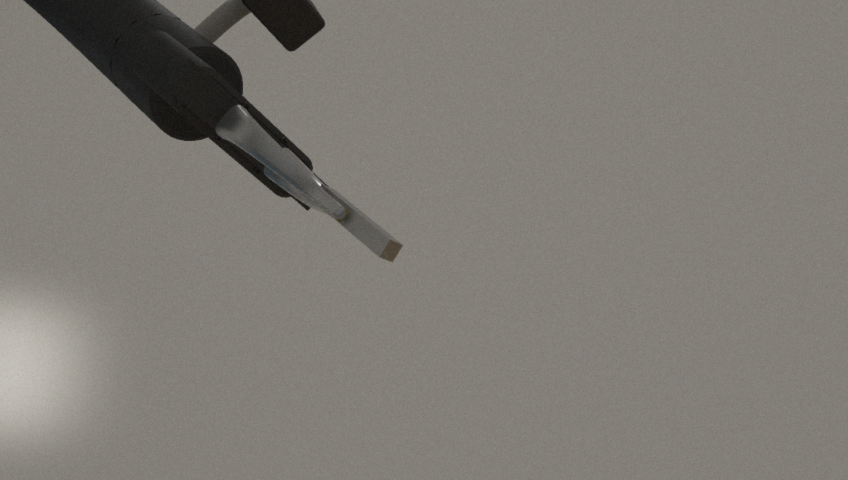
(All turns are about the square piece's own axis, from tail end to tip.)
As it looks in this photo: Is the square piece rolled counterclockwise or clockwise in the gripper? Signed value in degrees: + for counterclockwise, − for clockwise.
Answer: 13
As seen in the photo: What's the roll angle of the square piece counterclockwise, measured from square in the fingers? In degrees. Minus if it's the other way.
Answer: 13
